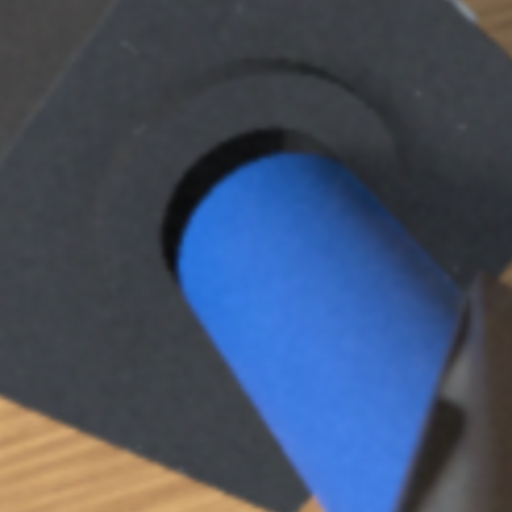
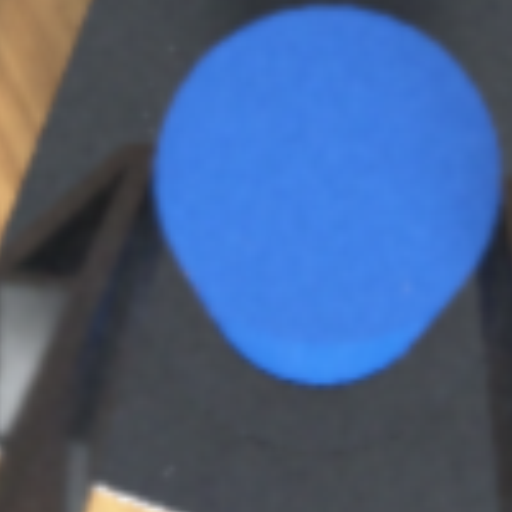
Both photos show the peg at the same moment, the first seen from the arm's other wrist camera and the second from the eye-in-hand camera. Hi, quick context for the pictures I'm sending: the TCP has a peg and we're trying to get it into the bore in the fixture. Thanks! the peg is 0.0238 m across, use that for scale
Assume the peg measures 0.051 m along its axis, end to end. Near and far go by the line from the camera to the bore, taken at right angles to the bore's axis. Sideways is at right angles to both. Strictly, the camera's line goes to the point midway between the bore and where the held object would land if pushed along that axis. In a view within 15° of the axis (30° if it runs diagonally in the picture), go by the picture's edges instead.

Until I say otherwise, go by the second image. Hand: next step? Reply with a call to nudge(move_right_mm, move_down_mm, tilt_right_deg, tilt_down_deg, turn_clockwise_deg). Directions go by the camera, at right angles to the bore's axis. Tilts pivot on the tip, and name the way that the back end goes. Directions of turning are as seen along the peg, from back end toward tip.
nudge(0.0, 0.0, 0, 0, 0)
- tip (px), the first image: (279, 249)
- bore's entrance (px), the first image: (258, 223)
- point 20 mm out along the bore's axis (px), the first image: (327, 312)
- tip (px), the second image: (321, 262)
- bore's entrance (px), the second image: (320, 270)
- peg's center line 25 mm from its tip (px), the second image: (323, 226)
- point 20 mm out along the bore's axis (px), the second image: (322, 244)
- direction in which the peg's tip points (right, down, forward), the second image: [0.03, 0.15, 0.99]
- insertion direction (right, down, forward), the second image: [0.03, 0.15, 0.99]
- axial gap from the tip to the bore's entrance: 6.3 mm
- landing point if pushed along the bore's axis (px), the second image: (320, 270)
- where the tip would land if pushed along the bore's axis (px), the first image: (258, 223)
